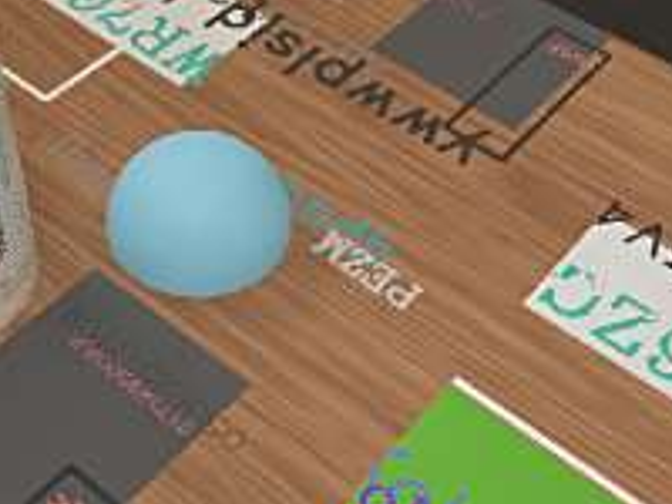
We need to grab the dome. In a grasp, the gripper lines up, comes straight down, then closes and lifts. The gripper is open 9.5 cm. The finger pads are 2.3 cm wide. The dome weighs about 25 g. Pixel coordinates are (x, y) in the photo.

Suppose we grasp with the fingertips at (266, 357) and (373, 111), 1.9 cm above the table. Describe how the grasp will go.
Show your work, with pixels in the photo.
Way in: clear.
Between the pads: nothing. They close 0.7 cm to the side of it.
Answer: The fingers miss it, and close on air.
